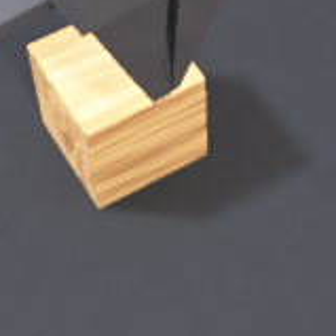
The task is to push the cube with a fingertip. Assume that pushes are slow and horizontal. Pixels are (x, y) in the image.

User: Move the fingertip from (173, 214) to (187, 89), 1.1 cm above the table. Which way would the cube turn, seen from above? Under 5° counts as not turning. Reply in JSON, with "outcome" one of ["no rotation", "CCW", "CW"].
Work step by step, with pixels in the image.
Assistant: In the image, it goes mostly up.
The center of mass is at (119, 101). Projected to the push's height, it's at (122, 123).
The push's line passes right of the center of mass.
Pushing up, right of the center of mass, turns it counterclockwise.
Answer: {"outcome": "CCW"}
